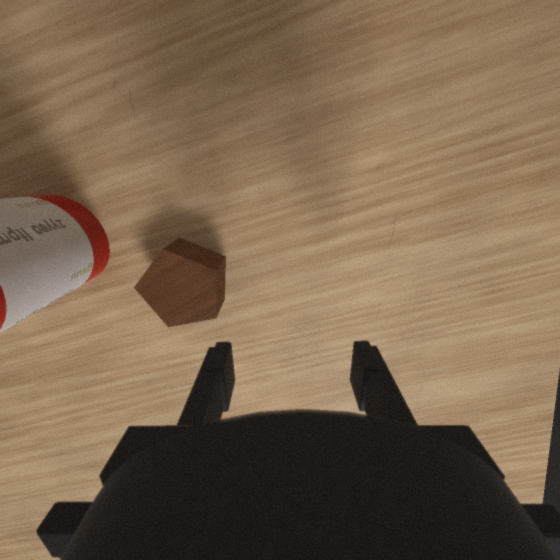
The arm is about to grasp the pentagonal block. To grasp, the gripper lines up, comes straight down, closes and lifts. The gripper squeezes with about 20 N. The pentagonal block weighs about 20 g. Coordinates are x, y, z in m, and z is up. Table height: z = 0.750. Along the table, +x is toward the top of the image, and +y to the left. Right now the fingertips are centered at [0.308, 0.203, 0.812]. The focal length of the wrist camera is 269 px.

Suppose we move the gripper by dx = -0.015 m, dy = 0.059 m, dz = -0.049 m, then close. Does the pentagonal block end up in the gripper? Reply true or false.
false
